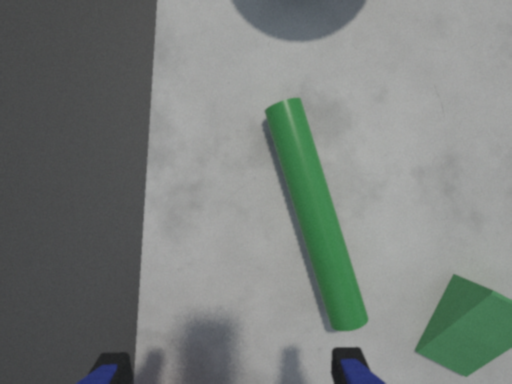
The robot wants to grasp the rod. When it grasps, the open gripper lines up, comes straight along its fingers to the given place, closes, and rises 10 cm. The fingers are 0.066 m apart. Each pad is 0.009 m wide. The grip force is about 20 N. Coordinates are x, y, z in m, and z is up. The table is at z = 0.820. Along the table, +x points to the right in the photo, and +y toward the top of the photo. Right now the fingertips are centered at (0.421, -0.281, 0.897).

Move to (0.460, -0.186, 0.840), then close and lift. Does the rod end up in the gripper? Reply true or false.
false
